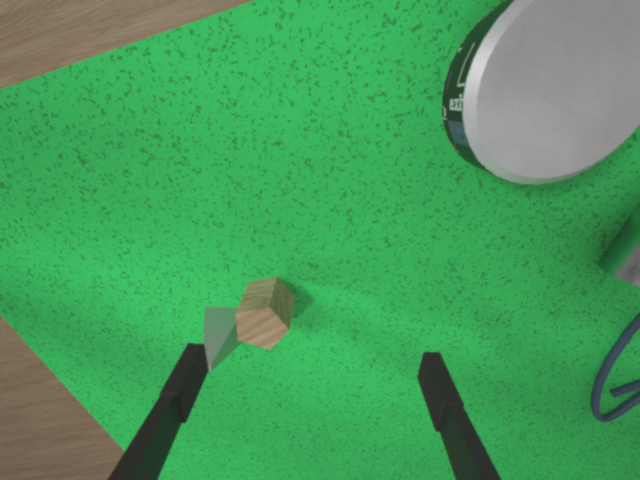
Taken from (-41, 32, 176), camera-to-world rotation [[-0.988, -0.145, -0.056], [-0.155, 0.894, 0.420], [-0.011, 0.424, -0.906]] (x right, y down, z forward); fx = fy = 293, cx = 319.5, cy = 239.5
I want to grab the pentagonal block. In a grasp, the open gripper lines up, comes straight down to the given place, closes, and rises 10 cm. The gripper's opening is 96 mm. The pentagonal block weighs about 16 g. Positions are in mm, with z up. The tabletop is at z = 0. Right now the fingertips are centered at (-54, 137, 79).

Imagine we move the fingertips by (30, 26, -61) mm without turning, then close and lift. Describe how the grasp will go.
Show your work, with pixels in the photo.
Open fingertips: (195, 308) and (338, 313)
Their height above the table: 18 mm
Way in: clear.
The fingers overlap it by 16 mm from their tips.
Width at the pads: 32 mm
Once gripped, the pads press on it head-on.
Weight: about 16 g
Center of mass: (265, 310), 1 mm horizontally from the middle of where it's gripped
The pads can hold that.
Answer: It's held firmly, and lifts cleanly.

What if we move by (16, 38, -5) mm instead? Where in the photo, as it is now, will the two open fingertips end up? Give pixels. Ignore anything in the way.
(180, 398) and (364, 405)

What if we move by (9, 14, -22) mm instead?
(205, 342) and (384, 348)
